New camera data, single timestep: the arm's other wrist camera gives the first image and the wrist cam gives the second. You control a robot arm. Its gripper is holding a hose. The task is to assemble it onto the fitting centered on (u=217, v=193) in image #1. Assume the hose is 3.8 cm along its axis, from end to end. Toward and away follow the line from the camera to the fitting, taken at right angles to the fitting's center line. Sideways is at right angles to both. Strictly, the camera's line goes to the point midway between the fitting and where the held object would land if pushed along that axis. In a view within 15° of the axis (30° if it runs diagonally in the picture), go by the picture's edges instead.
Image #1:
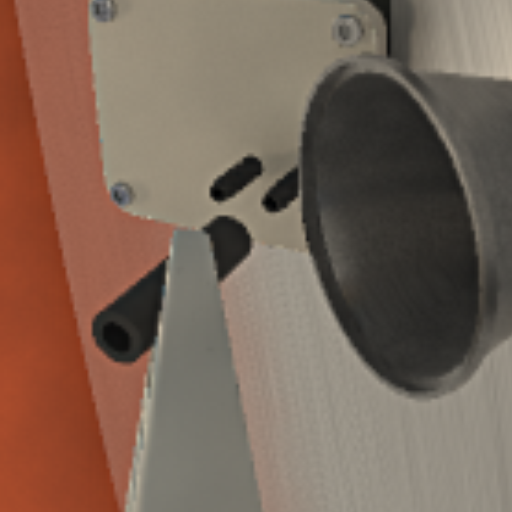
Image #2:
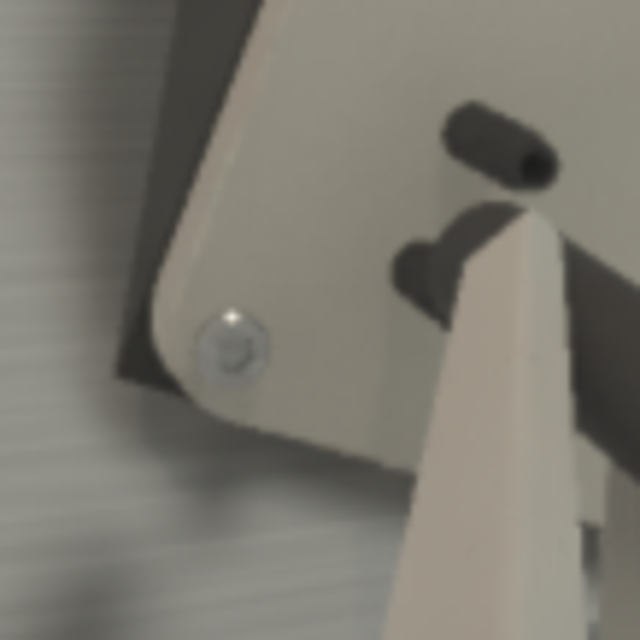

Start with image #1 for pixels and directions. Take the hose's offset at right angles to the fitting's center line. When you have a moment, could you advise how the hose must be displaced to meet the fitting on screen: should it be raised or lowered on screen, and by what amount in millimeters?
Raised, 8 mm
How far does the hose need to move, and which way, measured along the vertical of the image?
8 mm toward the top
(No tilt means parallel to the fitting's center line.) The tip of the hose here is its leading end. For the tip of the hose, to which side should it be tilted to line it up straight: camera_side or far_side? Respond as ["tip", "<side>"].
["tip", "camera_side"]
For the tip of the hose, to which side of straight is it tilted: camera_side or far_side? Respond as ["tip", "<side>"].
["tip", "far_side"]
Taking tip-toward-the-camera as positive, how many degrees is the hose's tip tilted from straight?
-2.7 degrees
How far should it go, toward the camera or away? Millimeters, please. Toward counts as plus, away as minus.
-2 mm
